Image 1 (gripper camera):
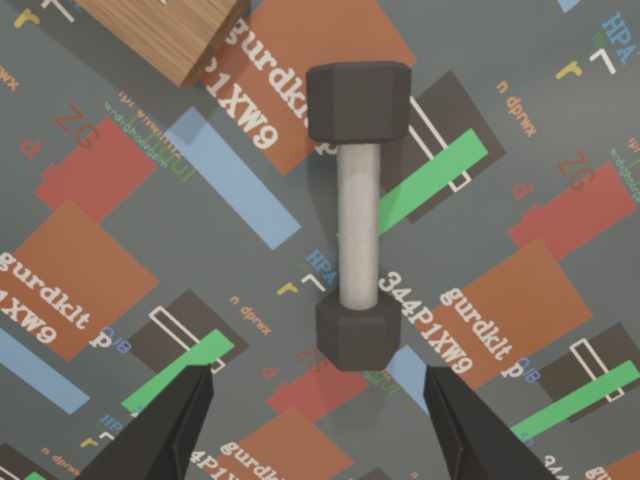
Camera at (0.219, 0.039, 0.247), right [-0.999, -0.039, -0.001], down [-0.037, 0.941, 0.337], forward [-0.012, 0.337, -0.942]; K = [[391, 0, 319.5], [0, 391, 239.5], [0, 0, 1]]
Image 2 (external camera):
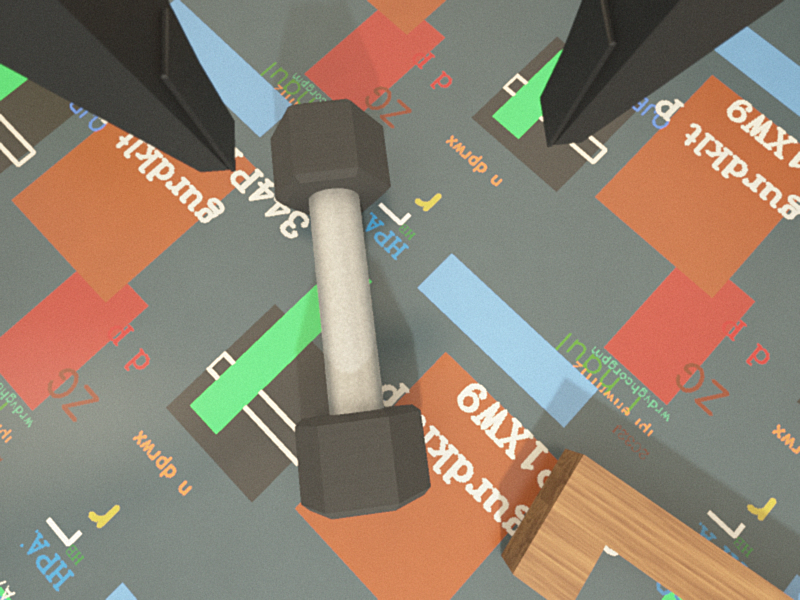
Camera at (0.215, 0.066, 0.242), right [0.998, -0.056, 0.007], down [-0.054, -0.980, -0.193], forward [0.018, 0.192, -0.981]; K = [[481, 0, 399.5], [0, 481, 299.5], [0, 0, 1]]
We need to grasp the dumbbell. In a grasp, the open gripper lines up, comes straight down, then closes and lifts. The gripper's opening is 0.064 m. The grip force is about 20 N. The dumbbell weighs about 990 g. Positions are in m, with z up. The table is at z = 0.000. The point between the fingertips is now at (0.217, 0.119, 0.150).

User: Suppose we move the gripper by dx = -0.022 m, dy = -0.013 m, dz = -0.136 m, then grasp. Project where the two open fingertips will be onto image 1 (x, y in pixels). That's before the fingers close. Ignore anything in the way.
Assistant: (305, 216) and (408, 216)

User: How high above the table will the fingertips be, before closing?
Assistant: 0.014 m

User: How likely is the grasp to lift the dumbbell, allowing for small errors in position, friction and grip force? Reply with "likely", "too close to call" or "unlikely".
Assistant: likely

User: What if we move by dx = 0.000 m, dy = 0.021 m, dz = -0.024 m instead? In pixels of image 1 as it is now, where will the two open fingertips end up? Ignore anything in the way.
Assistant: (232, 381) and (400, 382)

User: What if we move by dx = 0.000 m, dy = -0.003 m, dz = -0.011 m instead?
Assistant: (221, 347) and (416, 348)
